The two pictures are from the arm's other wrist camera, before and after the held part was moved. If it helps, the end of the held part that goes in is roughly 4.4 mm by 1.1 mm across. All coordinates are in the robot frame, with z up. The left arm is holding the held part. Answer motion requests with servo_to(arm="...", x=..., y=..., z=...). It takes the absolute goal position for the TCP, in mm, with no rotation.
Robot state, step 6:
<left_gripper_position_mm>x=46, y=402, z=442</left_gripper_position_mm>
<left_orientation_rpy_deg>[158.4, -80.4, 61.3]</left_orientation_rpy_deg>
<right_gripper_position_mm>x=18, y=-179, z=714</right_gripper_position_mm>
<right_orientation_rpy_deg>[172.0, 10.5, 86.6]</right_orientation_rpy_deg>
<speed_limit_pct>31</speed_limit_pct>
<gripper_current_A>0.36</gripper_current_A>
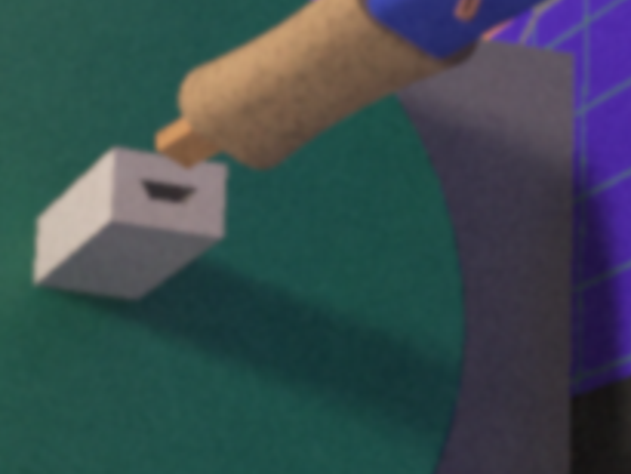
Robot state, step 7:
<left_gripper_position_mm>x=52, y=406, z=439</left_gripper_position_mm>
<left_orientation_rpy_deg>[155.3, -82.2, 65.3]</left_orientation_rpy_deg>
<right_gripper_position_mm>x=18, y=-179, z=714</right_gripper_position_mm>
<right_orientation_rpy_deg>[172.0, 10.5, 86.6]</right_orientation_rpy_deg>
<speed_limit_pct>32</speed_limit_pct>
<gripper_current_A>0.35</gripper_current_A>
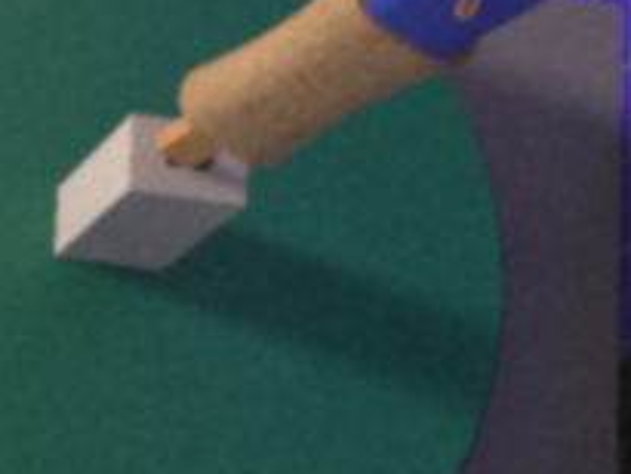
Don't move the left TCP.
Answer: servo_to(arm="left", x=52, y=406, z=439)
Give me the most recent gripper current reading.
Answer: 0.35 A
